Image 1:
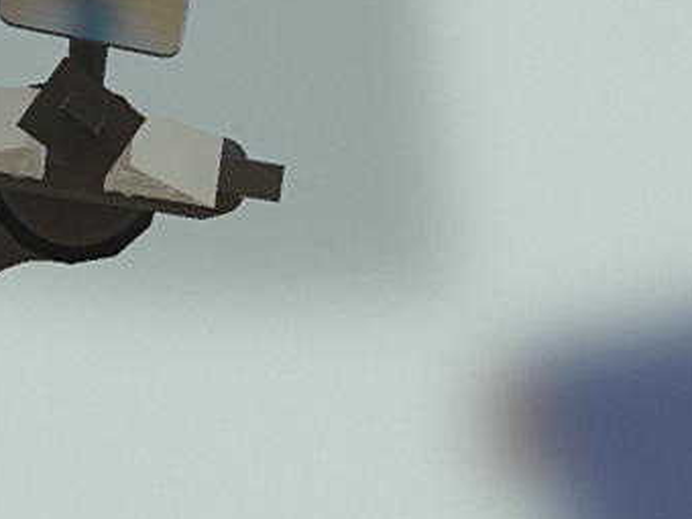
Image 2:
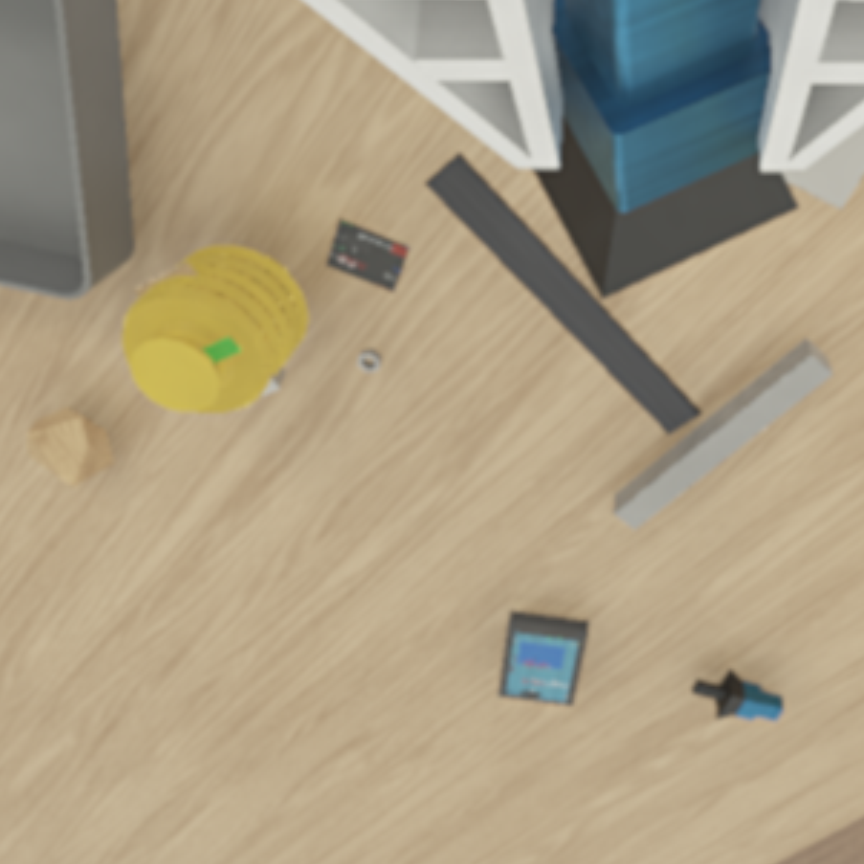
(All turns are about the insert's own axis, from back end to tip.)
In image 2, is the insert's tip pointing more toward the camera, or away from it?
away
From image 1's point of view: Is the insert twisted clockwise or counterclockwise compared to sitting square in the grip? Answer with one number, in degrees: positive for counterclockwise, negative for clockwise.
-28
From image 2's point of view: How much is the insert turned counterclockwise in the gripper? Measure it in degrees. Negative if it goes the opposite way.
28
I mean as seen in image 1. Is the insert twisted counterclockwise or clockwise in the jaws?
clockwise
